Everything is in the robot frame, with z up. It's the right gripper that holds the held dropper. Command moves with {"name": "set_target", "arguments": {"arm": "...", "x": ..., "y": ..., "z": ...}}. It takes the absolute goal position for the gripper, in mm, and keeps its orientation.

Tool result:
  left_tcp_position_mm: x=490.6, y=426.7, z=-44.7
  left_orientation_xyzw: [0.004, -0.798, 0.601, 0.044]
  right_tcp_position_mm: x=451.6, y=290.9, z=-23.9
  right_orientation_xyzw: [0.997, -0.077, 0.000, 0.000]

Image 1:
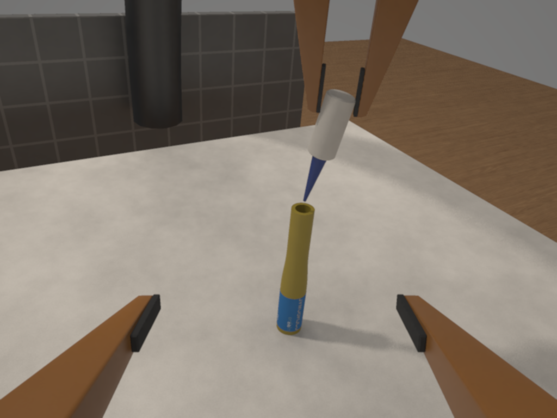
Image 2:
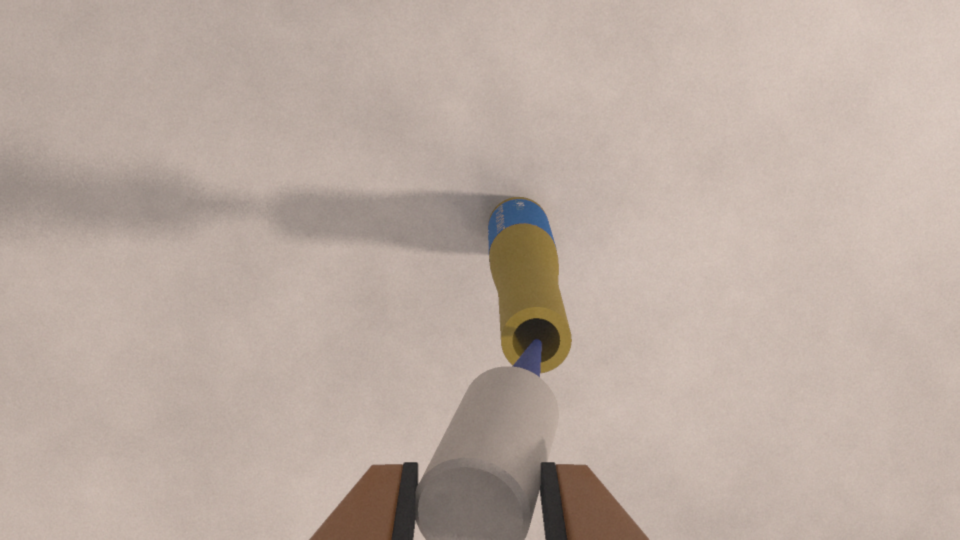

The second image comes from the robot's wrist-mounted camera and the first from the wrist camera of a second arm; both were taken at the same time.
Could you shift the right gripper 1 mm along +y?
{"name": "set_target", "arguments": {"arm": "right", "x": 451.6, "y": 291.9, "z": -23.9}}
